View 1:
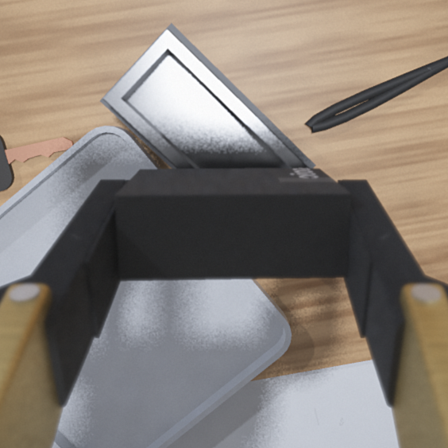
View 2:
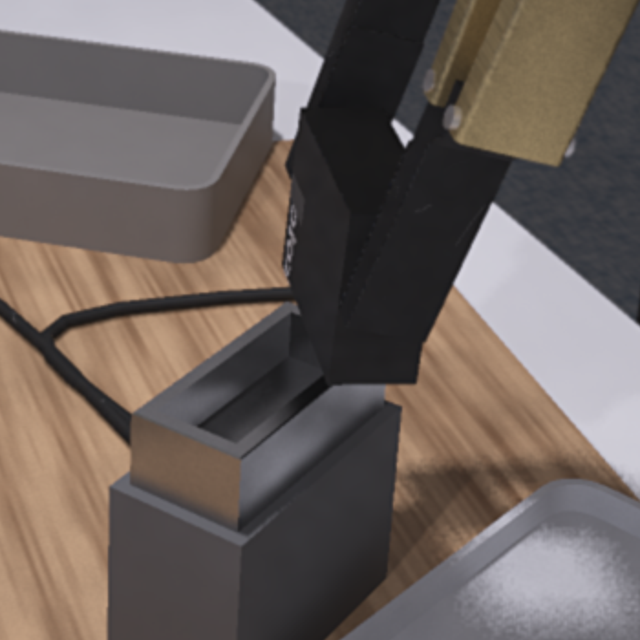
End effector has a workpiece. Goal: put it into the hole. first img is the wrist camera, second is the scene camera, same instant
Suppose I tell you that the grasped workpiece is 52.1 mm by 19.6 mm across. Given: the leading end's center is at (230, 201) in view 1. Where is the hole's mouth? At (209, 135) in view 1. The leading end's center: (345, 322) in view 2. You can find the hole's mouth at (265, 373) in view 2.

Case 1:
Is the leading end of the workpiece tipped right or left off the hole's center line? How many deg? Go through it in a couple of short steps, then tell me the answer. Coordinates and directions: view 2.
Leading end at (345, 322)
30 mm back along its center line: (361, 203)
If it were straight, that would be at (354, 203)
The difference has a component of 7.1 px right
At about 4.6 px/mm, that's 7.1 / 4.6 = 1.5 mm
Its back end leans asin(1.5 / 30) = 3° that way, so its leading end points left
Answer: left, 3°
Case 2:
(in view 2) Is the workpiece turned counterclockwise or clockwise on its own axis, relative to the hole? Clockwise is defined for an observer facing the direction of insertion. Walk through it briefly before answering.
Across its leading end, its midline runs from (303, 322) to (387, 322)
Matched to the hole, that would run from (309, 307) to (383, 338)
So it's rolled about 44° counterclockwise
Answer: counterclockwise
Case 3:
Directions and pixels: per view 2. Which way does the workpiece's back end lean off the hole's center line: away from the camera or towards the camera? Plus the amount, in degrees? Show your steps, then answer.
Leading end at (345, 322)
30 mm back along its center line: (361, 203)
If it were straight, that would be at (354, 203)
The difference has a component of 0.4 px away from the camera
At about 2.07 px/mm, that's 0.4 / 2.07 = 0.2 mm
Its back end leans asin(0.2 / 30) = 0° that way
Answer: 0°
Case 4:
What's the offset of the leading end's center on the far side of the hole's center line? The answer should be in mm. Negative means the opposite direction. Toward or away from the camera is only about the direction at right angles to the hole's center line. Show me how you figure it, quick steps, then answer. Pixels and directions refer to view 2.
Leading end at (345, 322), hole at (265, 373)
Gap along the axis ≈ 8.5 mm
Pushed straight in, it lands at (343, 355)
Its miss has a component of 24.4 px away from the camera
Scale that way ≈ 2.35 px/mm
Offset = 24.4 / 2.35 = 10.4 mm
Answer: 10.4
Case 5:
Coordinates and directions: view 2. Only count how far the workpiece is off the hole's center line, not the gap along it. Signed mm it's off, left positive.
-17.1 mm
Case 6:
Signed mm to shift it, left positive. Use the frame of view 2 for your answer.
17.1 mm
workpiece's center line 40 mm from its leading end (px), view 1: (234, 236)
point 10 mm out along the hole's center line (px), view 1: (208, 136)
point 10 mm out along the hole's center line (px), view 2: (267, 335)
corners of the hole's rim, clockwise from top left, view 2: (156, 410), (291, 311), (366, 340), (236, 443)
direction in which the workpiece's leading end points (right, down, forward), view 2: [-0.09, 0.90, 0.42]
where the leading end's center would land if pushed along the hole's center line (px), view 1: (229, 197)
